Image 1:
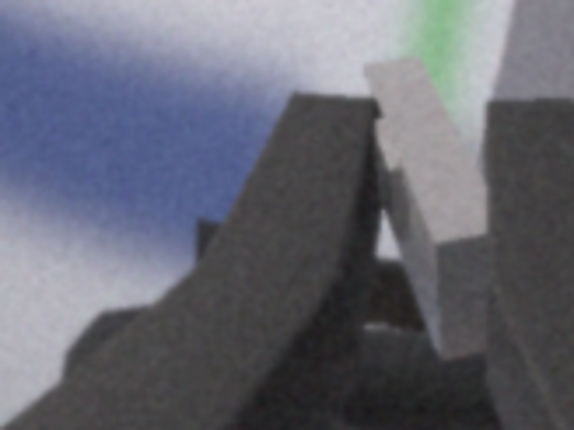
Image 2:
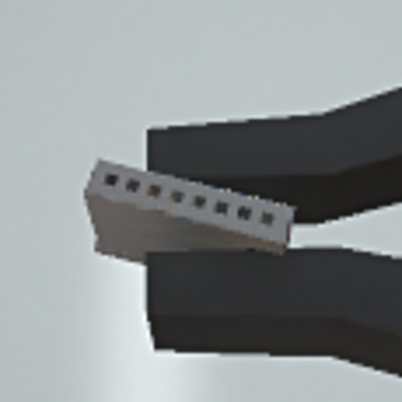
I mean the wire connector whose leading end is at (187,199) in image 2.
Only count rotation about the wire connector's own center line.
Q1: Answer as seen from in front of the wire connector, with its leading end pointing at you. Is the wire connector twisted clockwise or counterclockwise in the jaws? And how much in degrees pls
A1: 18° clockwise
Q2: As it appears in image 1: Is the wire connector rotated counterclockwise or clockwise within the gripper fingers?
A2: Counterclockwise
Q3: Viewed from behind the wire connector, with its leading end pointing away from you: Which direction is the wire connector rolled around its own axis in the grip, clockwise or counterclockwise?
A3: Counterclockwise
